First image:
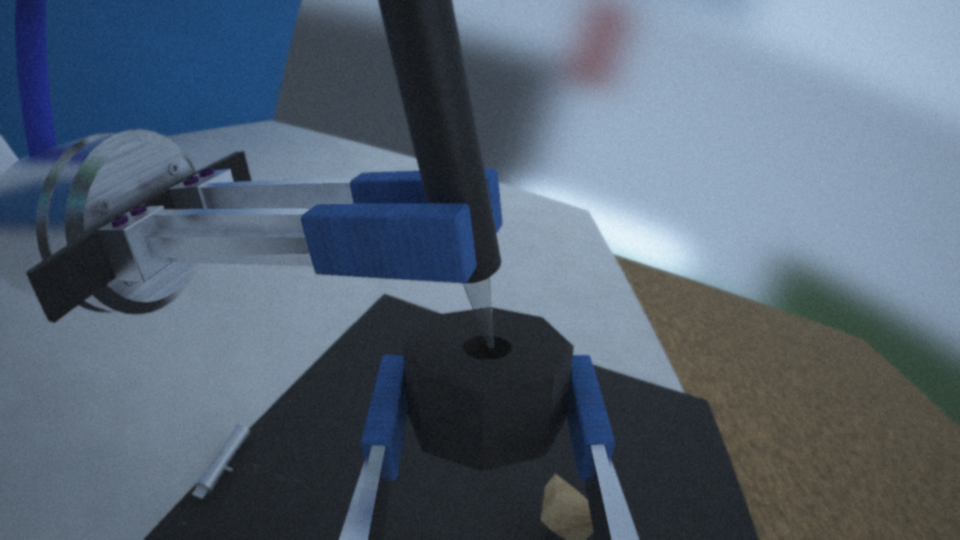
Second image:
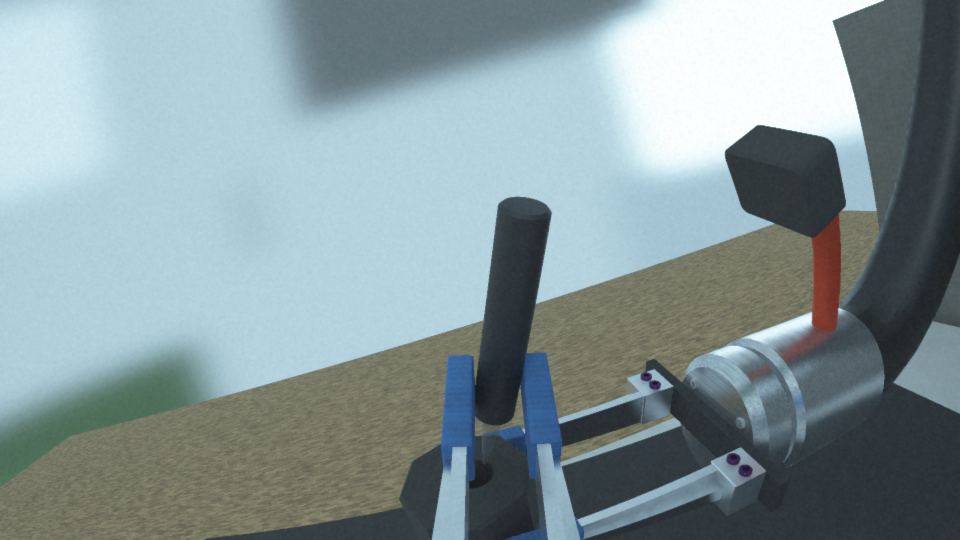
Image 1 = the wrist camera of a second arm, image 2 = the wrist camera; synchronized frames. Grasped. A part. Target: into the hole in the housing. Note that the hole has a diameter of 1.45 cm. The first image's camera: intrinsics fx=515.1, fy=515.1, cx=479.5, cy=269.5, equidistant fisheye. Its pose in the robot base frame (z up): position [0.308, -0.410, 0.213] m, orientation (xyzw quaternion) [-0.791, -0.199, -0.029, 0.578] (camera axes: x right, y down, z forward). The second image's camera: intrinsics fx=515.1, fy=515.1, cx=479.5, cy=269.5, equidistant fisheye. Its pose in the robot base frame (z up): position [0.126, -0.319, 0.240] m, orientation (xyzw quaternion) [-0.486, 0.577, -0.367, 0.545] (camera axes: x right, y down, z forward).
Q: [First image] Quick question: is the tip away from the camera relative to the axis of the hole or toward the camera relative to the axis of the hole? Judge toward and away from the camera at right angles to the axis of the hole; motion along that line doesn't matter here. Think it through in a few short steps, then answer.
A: The first image: tip at (490, 346), hole at (487, 347)
The second image: tip at (484, 462), hole at (474, 473)
Let g be the gap along the axis, d the offset away from the first image's camera, and s the offset to the right in the first image
s ≈ 1.1 mm
In the first image it looks 0.2 mm out along the axis: 0.88 g + 0.48 d = 0.2
In the second image it looks 4.6 mm across the axis (right is positive): -1.0 d - 0.05 s = 4.6
Solving: g = 2.8 mm, d = -4.7 mm
=> Toward

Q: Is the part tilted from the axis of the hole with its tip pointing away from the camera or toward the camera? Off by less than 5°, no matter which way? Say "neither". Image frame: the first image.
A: Away

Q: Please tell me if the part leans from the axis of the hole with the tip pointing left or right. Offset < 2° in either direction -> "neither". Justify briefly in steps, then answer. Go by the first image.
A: Tip at (490, 346)
50 mm back along its center line: (455, 185)
If it were straight, that would be at (493, 165)
The difference has a component of 36.3 px left
At about 4.27 px/mm, that's 36.3 / 4.27 = 8.5 mm
Its tail end leans asin(8.5 / 50) = 10° that way, so its tip points right
=> Right
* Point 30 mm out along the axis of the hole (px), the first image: (488, 248)
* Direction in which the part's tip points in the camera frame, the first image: [0.17, 0.80, 0.57]
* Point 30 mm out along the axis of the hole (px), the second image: (456, 413)
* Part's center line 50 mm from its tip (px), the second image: (501, 359)
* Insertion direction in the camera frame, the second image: [0.20, 0.90, 0.39]
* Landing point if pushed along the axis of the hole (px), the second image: (486, 468)
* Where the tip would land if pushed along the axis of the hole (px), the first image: (490, 355)
